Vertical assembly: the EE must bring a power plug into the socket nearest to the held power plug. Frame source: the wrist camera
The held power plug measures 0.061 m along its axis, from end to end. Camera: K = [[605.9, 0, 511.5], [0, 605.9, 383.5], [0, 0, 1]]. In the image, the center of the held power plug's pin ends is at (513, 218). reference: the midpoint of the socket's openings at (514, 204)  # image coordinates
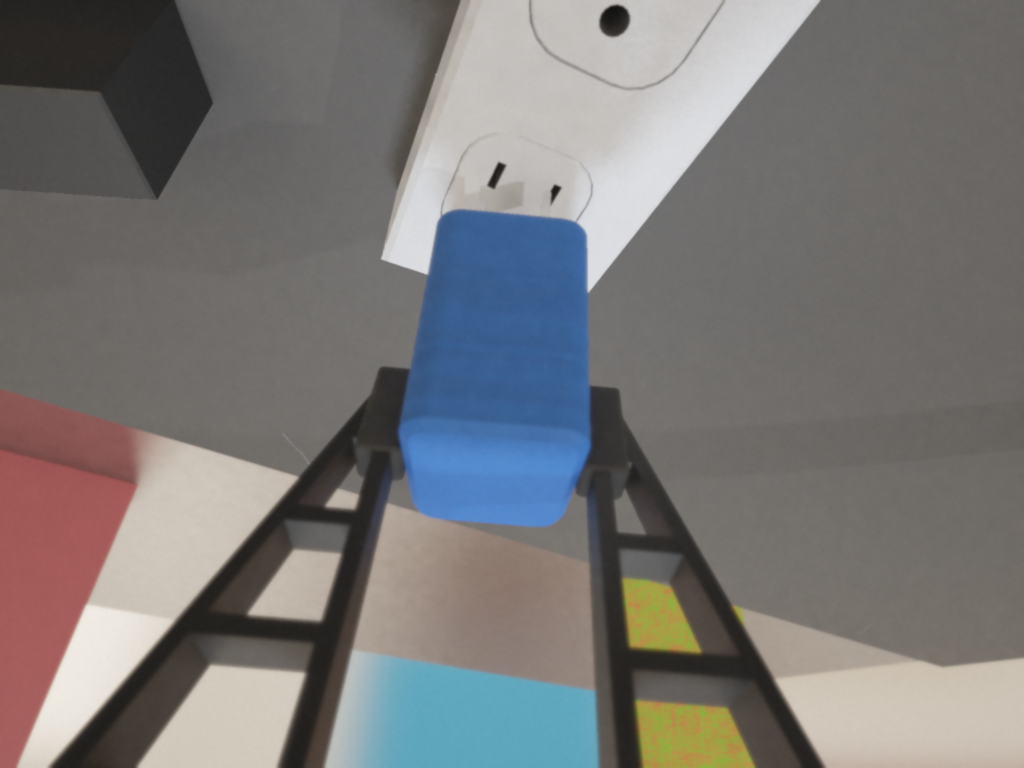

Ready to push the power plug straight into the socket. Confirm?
No. Turn the power plug 19° clockwise, as seen from its tail end. Then push it straight in.
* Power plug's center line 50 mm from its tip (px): (495, 424)
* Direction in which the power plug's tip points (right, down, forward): [0.06, -0.84, 0.54]
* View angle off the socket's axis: 39°
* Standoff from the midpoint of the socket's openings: 4.6 mm
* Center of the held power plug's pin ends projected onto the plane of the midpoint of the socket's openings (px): (513, 204)
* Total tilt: 2°
